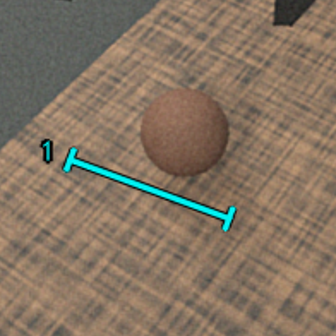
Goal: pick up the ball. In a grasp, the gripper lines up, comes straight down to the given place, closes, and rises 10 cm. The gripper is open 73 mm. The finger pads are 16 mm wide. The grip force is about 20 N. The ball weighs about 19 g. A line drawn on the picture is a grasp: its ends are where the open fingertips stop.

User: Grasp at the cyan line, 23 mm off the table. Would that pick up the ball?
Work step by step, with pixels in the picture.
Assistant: Open fingertips: [70, 159] and [229, 218]
Way in: clear.
Between the pads: nothing. They close 8 mm to the side of it.
Answer: No
